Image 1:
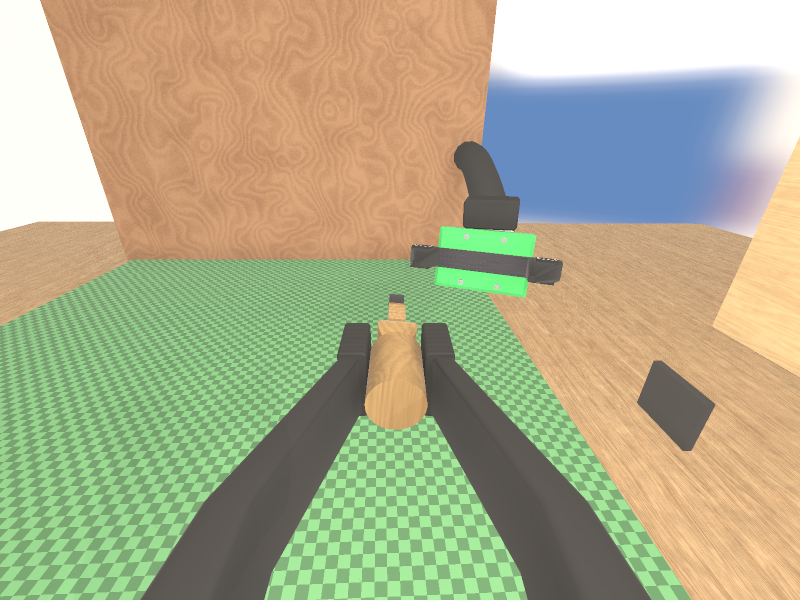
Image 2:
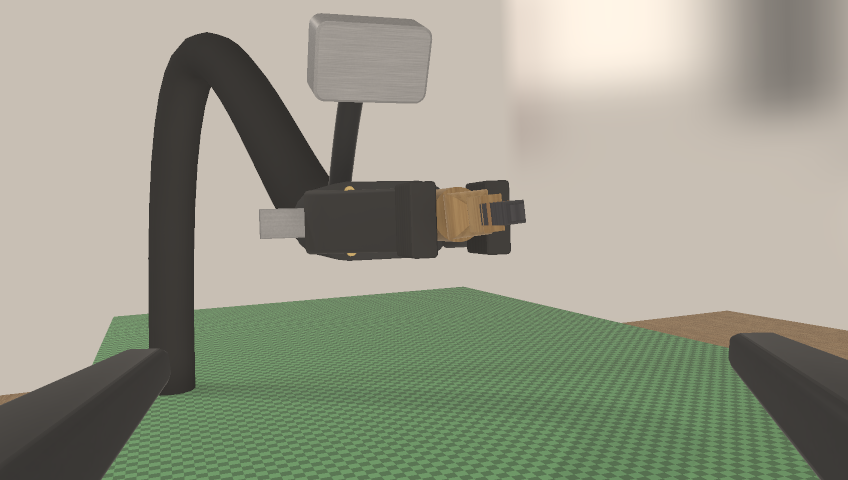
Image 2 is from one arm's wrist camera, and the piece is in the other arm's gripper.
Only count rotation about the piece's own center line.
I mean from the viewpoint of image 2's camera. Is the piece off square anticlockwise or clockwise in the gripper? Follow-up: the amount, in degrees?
5° anticlockwise
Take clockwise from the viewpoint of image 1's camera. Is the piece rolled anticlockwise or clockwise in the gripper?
Clockwise
